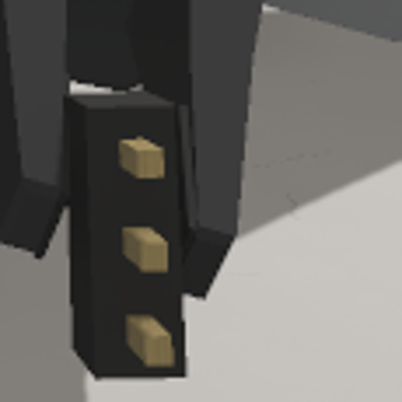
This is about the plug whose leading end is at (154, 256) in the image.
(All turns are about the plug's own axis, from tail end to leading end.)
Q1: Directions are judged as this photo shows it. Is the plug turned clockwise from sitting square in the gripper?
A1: no
